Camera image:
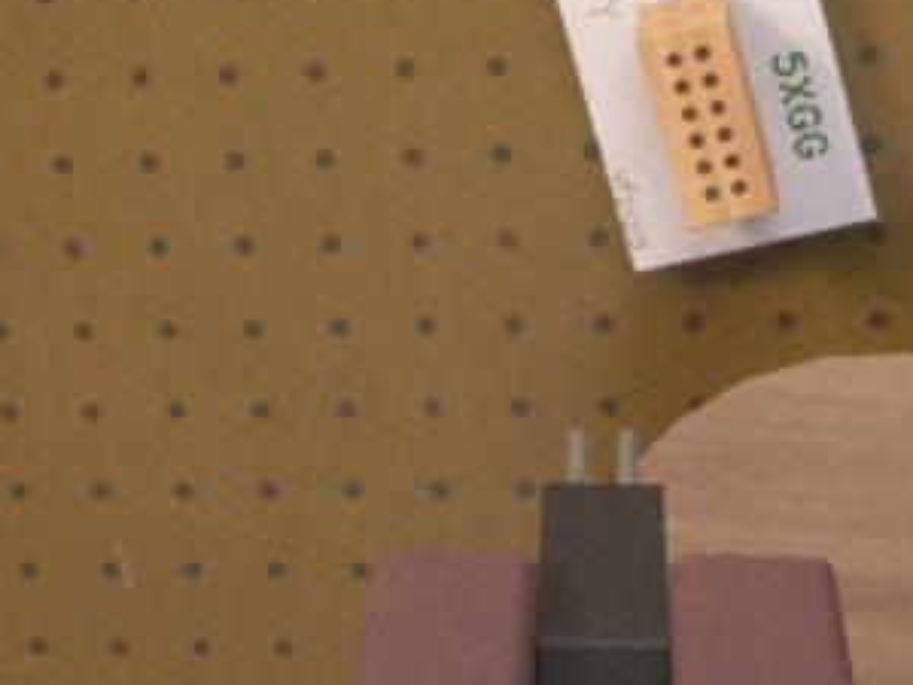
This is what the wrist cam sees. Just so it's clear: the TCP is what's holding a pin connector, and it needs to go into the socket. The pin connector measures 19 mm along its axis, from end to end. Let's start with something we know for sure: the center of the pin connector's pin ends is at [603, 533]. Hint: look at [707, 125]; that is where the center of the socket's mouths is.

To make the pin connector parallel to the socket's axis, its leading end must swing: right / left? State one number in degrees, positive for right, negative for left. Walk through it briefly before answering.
Leading end at [603, 533]
10 mm back along its center line: [603, 654]
If it were straight, that would be at [594, 631]
The difference has a component of 9.2 px right
At about 15.07 px/mm, that's 9.2 / 15.07 = 0.6 mm
Its tail end leans asin(0.6 / 10) = 3° that way, so its leading end points left
Final answer: +3
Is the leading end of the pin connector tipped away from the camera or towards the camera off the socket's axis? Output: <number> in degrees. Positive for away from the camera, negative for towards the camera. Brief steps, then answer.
Leading end at [603, 533]
10 mm back along its center line: [603, 654]
If it were straight, that would be at [594, 631]
The difference has a component of 23.8 px away from the camera
At about 13.59 px/mm, that's 23.8 / 13.59 = 1.8 mm
Its tail end leans asin(1.8 / 10) = 10° that way, so its leading end points towards the camera
Final answer: -10
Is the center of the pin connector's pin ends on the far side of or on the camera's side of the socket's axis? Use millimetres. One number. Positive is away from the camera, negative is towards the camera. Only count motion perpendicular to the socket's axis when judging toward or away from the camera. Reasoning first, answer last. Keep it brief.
Leading end at [603, 533], socket at [707, 125]
Gap along the axis ≈ 73.6 mm
Pushed straight in, it lands at [638, 140]
Its miss has a component of 18.2 px away from the camera
Scale that way ≈ 7.85 px/mm
Offset = 18.2 / 7.85 = 2.3 mm
Final answer: +2.3
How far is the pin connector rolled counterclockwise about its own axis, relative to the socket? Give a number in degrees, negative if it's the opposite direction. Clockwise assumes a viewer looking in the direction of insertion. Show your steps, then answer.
Across its leading end, its midline runs from [569, 533] to [636, 534]
Matched to the socket, that would run from [570, 540] to [635, 527]
So it's rolled about 16° clockwise
Final answer: -16
